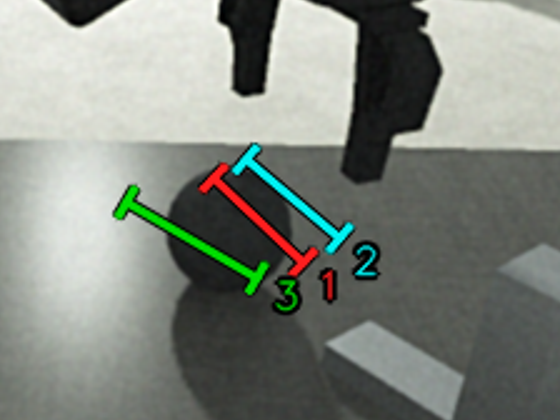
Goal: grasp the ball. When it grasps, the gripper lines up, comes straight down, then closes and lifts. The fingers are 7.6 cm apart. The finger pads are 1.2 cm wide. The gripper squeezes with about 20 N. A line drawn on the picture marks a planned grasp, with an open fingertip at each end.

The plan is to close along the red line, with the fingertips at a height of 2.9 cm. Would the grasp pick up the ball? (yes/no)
yes
